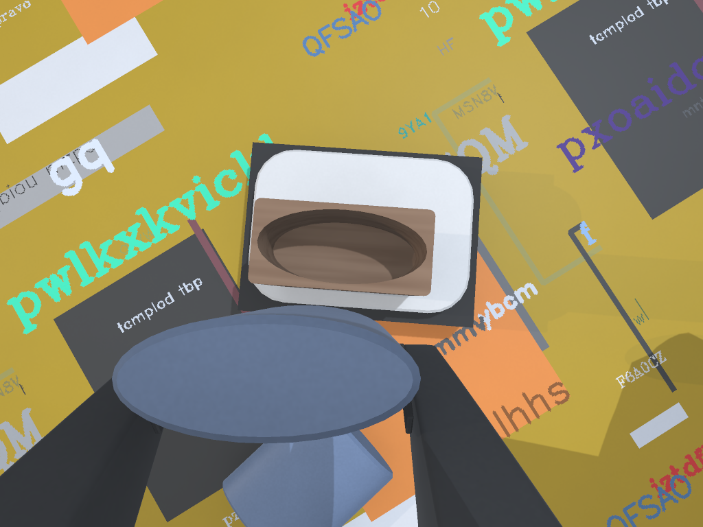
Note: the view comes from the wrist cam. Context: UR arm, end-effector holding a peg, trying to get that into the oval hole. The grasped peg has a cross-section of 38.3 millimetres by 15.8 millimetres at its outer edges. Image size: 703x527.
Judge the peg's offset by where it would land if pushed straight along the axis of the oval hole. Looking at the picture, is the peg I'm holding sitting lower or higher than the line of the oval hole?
lower

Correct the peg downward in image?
No

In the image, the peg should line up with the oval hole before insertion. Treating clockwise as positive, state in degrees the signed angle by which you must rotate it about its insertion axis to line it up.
+4°

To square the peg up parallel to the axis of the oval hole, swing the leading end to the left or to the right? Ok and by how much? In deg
1° right

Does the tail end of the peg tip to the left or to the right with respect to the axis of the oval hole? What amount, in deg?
1° right
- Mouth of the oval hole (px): (341, 246)
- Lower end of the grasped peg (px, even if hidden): (303, 340)
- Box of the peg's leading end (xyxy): [224, 310, 382, 371]
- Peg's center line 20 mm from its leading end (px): (292, 352)
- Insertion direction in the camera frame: [0.01, 0.07, 1.00]
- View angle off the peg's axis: 8°
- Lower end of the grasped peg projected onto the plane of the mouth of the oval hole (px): (305, 338)
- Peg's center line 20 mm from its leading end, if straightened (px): (290, 352)
